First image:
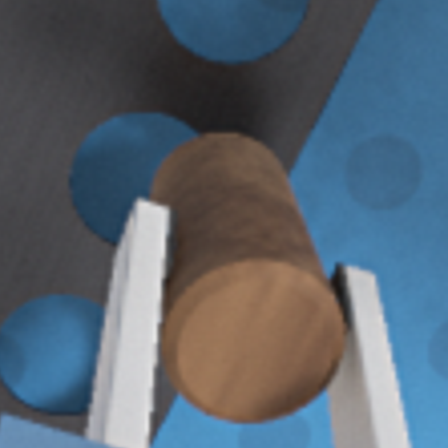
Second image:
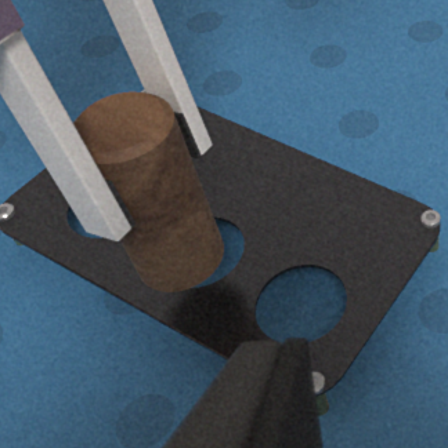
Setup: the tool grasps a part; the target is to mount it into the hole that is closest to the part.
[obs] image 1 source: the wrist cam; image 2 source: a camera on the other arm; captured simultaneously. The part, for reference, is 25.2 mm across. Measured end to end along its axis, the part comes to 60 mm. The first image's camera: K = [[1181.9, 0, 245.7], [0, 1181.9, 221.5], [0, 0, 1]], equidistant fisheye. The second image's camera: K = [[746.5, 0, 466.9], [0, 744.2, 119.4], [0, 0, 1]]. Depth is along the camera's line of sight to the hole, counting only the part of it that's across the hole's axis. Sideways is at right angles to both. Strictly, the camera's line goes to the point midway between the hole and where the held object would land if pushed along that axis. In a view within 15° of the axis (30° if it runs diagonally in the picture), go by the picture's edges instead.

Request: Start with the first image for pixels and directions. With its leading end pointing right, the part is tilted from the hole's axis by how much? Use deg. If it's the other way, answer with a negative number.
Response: 0

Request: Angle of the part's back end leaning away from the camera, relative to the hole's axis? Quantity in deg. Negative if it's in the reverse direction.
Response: 0

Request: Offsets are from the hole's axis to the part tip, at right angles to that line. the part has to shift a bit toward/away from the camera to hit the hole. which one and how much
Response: away, 1 mm
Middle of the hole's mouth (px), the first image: (142, 182)
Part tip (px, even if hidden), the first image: (219, 195)
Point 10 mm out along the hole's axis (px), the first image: (144, 201)
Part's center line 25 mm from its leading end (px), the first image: (232, 250)
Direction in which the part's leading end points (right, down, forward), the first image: [-0.10, -0.37, 0.92]
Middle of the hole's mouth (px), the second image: (200, 250)
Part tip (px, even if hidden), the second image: (182, 259)
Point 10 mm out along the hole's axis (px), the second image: (192, 232)
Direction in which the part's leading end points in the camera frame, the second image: [0.00, 0.71, 0.70]
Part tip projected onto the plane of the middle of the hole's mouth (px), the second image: (195, 286)
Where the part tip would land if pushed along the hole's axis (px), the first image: (213, 168)

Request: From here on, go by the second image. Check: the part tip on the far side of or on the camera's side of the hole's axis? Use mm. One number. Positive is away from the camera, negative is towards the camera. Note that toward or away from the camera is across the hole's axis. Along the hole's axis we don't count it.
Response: -12

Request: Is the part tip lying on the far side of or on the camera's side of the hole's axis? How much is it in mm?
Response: 12 mm to the camera's side
